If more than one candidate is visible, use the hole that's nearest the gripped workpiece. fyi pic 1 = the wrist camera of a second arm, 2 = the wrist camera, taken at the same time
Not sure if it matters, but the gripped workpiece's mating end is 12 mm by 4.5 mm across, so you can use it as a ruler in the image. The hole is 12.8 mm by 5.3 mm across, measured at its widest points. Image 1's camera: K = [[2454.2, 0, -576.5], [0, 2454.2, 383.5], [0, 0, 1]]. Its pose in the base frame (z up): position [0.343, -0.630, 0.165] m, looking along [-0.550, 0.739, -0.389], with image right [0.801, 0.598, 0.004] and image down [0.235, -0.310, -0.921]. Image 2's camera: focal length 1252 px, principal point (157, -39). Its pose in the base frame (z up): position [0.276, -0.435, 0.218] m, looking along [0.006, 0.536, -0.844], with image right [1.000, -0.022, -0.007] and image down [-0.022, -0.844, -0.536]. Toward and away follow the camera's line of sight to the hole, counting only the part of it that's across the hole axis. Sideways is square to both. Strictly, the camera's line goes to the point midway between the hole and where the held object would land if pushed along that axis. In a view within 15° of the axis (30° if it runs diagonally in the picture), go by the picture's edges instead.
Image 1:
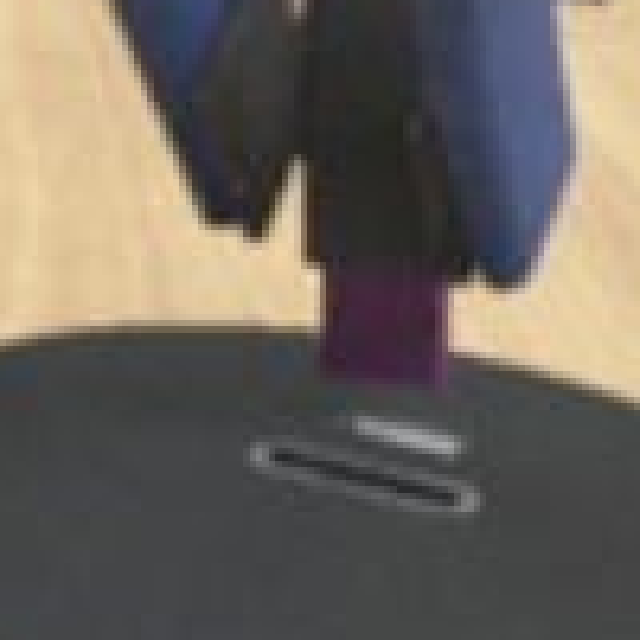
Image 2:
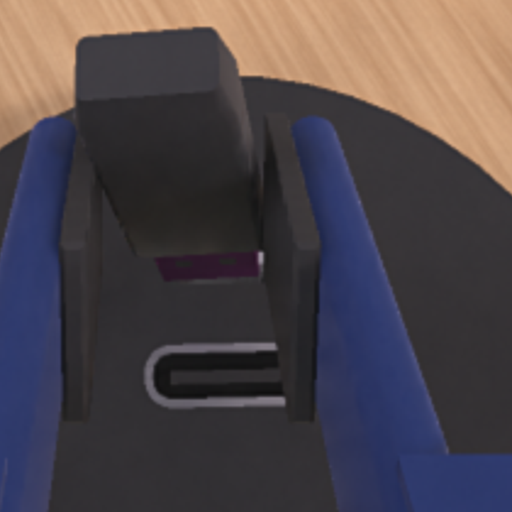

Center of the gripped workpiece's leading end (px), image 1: (384, 376)
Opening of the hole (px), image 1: (403, 432)
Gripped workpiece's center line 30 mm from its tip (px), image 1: (389, 89)
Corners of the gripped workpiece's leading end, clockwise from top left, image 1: (318, 376), (333, 365), (451, 376), (437, 388)
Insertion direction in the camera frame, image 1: [0.00, 0.92, 0.39]
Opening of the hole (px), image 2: (227, 263)
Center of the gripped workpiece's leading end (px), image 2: (211, 262)
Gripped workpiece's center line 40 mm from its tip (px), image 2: (161, 110)
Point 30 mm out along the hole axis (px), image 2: (238, 170)
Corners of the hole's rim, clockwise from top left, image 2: (177, 244), (275, 242), (278, 282), (178, 284)
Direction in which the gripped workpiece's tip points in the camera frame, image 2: [0.16, 0.56, 0.81]
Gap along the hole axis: 6.3 mm
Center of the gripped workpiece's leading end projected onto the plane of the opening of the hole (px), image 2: (209, 278)
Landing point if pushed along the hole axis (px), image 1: (375, 432)
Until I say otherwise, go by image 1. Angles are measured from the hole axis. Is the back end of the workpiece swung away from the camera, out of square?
Yes
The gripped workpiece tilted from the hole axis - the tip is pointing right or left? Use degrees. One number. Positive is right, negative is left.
+8
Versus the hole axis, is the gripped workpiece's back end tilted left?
Yes
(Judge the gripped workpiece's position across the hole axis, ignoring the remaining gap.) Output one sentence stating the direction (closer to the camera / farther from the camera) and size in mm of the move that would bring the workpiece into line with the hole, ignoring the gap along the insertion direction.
Move it 1.3 mm farther from the camera.
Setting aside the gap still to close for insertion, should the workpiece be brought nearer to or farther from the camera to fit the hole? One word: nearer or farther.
farther
